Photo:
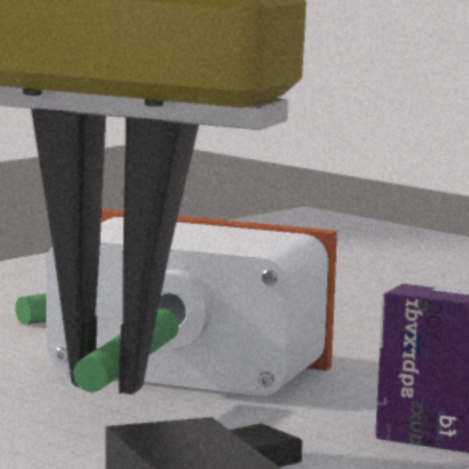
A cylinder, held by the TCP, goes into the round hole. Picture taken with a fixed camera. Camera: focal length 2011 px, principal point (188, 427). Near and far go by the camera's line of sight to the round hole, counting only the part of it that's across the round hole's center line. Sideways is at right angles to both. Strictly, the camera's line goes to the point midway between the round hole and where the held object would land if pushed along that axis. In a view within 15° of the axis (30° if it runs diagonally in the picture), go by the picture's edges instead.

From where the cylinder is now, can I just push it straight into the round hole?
No. Move the cylinder 2.7 mm toward the top of the picture and 1.8 mm to the near side. Then guide it straight in.

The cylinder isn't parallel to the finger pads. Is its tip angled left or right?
Left
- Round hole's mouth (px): (169, 310)
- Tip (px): (163, 325)
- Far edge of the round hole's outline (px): (156, 318)
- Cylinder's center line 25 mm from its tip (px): (133, 345)
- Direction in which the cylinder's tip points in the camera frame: [0.33, -0.28, 0.90]
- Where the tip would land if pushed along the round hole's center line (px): (169, 321)
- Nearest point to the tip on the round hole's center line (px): (163, 314)
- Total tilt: 2°
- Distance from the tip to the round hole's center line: 3.3 mm
